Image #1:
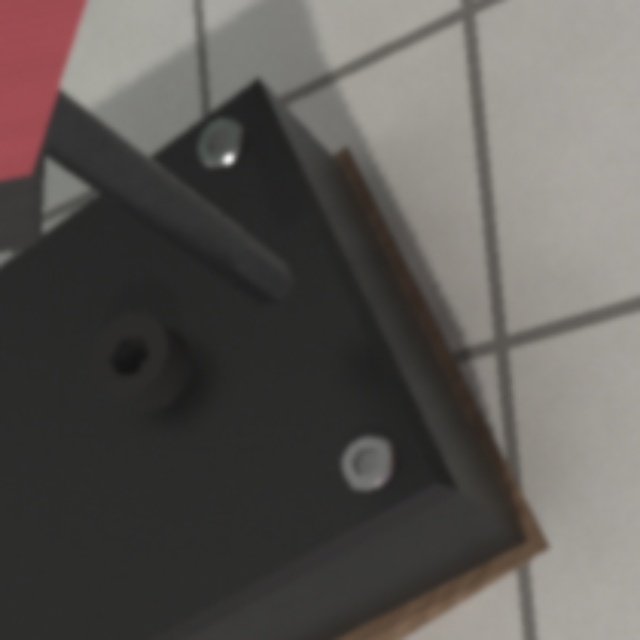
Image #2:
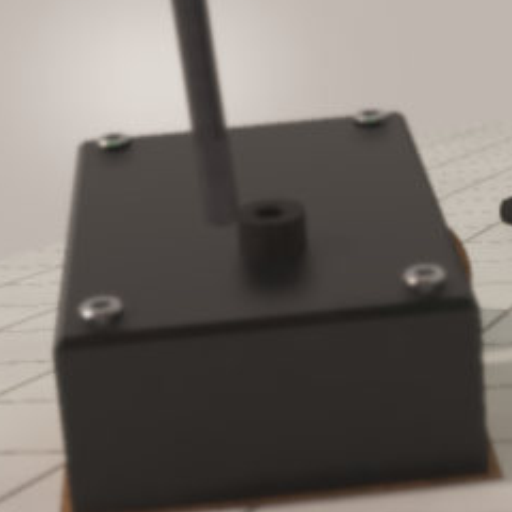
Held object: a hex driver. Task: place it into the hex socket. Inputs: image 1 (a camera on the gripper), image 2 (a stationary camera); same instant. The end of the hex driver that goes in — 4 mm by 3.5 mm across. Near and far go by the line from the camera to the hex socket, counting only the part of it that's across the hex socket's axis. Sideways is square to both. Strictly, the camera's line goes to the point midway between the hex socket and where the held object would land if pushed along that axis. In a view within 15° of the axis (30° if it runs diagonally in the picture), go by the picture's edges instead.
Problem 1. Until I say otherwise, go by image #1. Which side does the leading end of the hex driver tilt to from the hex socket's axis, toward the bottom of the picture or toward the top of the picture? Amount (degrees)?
2° up

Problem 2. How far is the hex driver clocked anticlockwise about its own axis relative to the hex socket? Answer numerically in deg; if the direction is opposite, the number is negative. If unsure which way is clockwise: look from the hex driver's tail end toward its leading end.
0

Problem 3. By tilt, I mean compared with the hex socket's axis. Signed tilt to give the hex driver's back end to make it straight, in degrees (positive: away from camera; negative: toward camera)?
+3°

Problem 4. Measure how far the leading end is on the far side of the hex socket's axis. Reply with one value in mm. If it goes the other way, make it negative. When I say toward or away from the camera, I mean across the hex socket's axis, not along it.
-12.4

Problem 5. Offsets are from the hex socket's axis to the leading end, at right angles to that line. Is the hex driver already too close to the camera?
Yes

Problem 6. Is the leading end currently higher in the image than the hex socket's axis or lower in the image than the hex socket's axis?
Higher
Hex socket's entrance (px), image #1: [128, 354]
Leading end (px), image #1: [273, 284]
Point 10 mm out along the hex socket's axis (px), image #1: [72, 319]
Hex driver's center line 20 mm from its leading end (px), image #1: [163, 204]
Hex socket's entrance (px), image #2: [270, 211]
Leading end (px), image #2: [223, 220]
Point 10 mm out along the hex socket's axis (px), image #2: [263, 133]
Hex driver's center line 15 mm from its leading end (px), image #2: [203, 93]
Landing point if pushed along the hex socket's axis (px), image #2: [227, 268]
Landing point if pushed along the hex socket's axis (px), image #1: [300, 307]

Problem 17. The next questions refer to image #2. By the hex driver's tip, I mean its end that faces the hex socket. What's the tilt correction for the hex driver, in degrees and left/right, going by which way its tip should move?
3° left

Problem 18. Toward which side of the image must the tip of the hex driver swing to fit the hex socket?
Left
